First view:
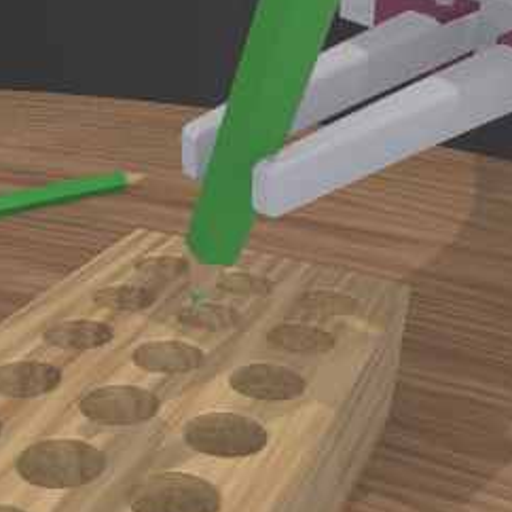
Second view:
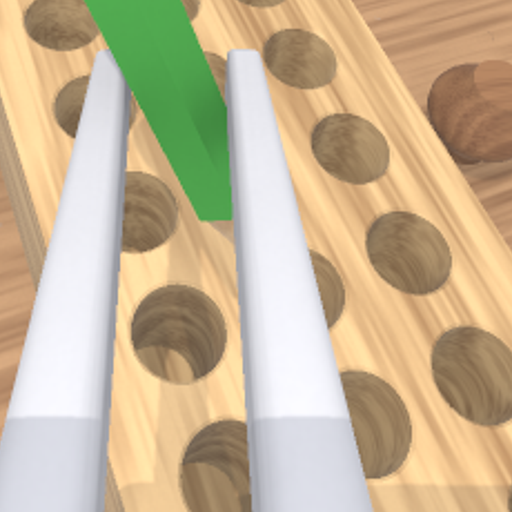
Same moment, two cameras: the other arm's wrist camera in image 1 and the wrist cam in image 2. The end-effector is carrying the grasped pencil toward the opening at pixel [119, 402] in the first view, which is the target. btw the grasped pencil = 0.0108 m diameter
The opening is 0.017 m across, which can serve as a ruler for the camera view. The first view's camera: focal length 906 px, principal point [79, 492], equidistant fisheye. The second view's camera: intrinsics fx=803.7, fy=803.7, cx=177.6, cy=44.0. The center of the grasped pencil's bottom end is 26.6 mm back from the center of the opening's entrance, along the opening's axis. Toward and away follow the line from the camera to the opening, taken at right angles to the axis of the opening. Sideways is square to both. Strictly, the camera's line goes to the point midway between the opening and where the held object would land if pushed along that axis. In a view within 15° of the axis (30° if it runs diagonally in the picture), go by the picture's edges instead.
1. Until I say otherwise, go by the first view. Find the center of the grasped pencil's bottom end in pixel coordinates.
[193, 302]
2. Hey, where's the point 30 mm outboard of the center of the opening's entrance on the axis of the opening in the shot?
[118, 270]
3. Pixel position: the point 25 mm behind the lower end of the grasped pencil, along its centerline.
[225, 212]
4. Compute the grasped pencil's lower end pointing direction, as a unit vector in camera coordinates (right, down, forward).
[-0.11, 0.44, 0.89]
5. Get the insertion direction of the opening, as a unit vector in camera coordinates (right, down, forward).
[0.03, 0.80, 0.60]
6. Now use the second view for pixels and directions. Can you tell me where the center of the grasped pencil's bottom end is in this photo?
[253, 256]
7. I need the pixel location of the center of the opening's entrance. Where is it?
[301, 288]
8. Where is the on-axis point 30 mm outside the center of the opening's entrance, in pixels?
[350, 216]
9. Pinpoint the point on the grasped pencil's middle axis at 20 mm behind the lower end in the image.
[216, 177]
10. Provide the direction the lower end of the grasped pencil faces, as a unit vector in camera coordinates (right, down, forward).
[0.32, 0.71, 0.63]
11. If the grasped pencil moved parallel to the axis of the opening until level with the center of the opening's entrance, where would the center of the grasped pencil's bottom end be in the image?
[222, 316]
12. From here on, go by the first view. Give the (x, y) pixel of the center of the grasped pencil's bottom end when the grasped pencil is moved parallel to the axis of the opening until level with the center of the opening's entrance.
[188, 421]
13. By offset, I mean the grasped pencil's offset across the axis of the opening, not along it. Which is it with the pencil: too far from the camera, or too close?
Too close to the camera, 6.7 mm.
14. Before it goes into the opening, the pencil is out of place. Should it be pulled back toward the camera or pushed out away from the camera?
Pushed out
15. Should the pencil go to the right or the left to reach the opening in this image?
The left
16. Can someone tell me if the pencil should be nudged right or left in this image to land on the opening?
It should be nudged left.
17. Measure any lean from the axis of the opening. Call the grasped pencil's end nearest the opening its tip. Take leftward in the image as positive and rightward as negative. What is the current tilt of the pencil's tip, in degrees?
10°
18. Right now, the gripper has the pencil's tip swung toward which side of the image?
Left
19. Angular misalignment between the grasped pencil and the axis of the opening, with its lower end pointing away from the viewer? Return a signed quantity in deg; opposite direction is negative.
26
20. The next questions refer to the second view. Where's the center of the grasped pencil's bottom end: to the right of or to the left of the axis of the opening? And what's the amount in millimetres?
9.1 mm left
